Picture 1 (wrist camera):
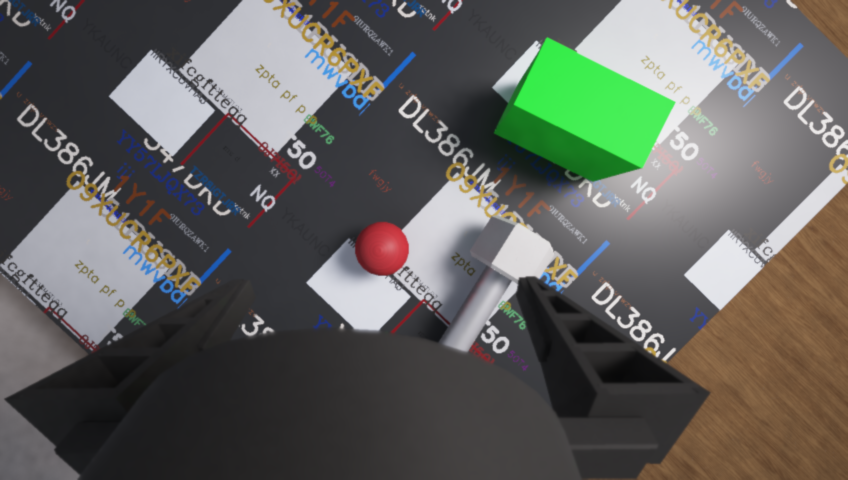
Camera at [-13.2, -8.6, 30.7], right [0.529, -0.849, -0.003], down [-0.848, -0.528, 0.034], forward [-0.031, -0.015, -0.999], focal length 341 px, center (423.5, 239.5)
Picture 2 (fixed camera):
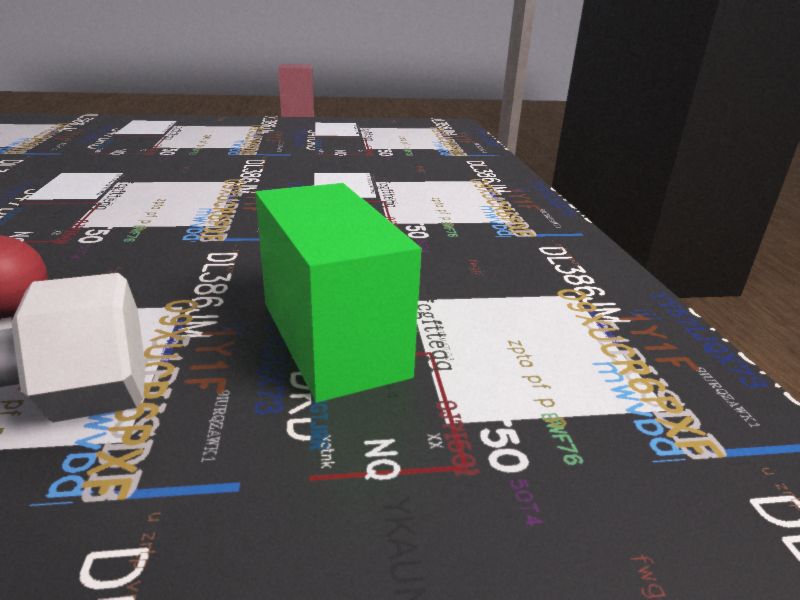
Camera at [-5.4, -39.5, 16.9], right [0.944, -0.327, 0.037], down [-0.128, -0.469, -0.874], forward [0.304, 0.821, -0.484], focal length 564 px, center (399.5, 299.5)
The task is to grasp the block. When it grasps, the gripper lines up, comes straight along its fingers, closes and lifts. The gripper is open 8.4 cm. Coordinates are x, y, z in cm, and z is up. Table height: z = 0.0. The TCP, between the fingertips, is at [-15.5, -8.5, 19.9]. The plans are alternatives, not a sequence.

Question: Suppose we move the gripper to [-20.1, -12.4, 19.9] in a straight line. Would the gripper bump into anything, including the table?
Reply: No

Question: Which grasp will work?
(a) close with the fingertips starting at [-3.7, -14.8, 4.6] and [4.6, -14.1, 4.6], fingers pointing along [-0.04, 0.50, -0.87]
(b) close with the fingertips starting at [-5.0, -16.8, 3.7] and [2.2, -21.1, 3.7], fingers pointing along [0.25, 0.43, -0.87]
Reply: (a)

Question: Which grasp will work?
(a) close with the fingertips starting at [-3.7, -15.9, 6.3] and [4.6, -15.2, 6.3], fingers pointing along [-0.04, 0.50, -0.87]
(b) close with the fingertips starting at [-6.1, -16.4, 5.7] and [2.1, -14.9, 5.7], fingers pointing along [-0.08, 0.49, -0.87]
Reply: (a)
